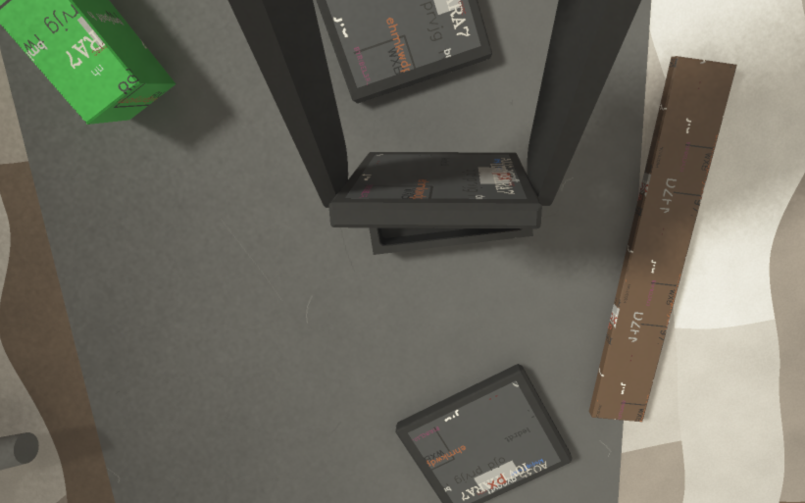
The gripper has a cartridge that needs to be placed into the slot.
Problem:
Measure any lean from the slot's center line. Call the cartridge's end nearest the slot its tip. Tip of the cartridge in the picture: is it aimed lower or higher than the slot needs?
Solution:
higher
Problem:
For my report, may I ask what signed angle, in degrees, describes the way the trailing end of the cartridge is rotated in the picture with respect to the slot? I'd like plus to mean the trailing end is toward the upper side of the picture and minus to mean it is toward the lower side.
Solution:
-5°
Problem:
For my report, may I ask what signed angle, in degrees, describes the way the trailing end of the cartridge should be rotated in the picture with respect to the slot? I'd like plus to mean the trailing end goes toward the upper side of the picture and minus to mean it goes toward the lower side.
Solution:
+5°
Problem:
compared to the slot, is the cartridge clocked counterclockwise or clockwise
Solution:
clockwise
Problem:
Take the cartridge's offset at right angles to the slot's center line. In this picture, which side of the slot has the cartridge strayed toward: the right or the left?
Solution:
It has strayed toward the left.
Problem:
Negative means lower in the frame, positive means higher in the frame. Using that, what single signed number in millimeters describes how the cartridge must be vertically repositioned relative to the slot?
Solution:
-25.1 mm
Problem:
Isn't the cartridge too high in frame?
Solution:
Yes
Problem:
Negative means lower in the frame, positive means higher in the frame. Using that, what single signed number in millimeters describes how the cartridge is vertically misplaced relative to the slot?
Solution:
+25.1 mm
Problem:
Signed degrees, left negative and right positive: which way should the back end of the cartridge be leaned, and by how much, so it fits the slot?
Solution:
+3°
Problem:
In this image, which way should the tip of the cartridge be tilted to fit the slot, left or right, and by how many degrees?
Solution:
Left, 3 degrees
